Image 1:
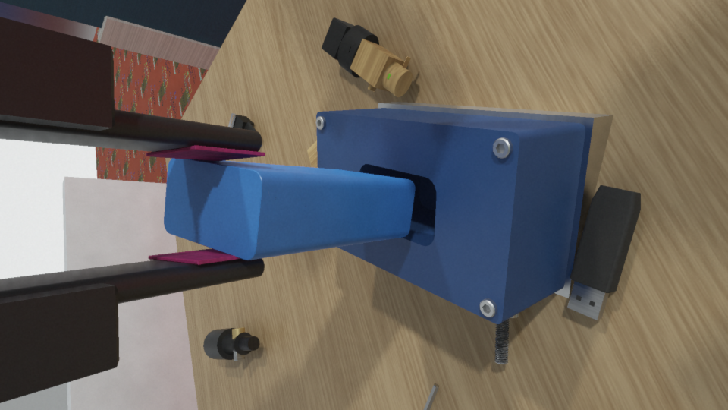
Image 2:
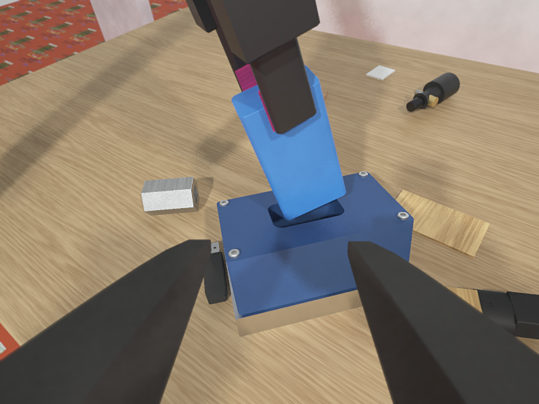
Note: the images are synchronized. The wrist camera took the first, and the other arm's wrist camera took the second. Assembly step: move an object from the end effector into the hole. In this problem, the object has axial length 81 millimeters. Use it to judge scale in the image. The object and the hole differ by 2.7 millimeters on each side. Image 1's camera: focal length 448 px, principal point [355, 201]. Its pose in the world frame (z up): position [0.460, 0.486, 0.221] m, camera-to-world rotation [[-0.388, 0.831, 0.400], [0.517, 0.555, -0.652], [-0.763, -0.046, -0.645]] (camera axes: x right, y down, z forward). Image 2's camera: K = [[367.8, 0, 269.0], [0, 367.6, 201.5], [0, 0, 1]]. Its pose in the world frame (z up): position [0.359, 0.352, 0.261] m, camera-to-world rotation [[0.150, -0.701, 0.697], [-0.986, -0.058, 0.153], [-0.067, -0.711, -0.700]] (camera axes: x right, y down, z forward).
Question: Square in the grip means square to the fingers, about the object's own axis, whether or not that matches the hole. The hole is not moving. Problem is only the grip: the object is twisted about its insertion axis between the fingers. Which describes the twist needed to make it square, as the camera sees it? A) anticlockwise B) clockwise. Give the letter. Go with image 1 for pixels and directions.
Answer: A
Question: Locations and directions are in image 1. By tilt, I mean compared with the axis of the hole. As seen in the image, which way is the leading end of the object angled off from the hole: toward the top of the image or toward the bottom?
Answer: bottom
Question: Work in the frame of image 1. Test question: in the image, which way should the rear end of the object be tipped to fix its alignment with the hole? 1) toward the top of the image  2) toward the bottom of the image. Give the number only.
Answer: 2
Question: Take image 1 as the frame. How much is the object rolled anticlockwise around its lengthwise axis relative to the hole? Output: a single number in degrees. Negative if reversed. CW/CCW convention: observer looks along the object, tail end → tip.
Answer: 2.0
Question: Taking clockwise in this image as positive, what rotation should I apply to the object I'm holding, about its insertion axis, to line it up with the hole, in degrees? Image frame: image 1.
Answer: +2.0°
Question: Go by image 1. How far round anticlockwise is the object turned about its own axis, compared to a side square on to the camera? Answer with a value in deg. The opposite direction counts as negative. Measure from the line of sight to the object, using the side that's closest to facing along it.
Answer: -9.7
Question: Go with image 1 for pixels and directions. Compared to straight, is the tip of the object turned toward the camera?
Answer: No
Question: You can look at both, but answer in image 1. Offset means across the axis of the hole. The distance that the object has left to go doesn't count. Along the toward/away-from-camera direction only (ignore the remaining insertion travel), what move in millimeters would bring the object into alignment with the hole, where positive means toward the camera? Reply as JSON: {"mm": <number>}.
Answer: {"mm": 3}
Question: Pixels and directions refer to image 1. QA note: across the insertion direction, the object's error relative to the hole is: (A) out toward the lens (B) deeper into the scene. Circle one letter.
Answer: B
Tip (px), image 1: [369, 201]
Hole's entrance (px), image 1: [393, 202]
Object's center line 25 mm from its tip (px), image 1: [332, 202]
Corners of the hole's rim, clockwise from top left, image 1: [359, 162], [437, 179], [433, 250], [359, 221]
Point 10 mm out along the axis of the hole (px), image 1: [376, 206]
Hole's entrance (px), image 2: [305, 209]
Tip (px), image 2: [310, 195]
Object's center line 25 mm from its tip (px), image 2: [301, 169]
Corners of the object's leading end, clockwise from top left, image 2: [275, 197], [333, 171], [348, 193], [286, 221]
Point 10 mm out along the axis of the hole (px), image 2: [304, 197]
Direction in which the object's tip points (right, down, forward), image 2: [0.31, 0.64, 0.70]
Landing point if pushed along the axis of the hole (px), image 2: [311, 209]
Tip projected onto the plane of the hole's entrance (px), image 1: [387, 197]
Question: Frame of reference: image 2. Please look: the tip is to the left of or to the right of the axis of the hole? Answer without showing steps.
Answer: Right
